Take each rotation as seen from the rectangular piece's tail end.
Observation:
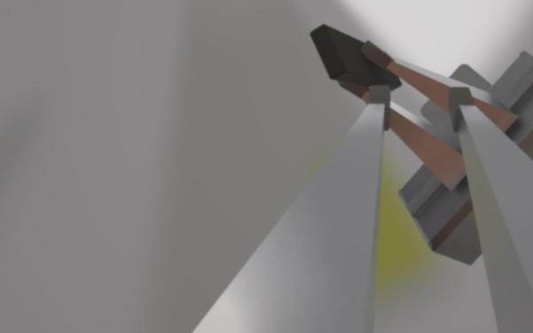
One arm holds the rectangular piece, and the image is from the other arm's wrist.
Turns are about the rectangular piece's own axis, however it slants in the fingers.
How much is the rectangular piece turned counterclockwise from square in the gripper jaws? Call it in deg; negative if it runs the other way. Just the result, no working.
21.2
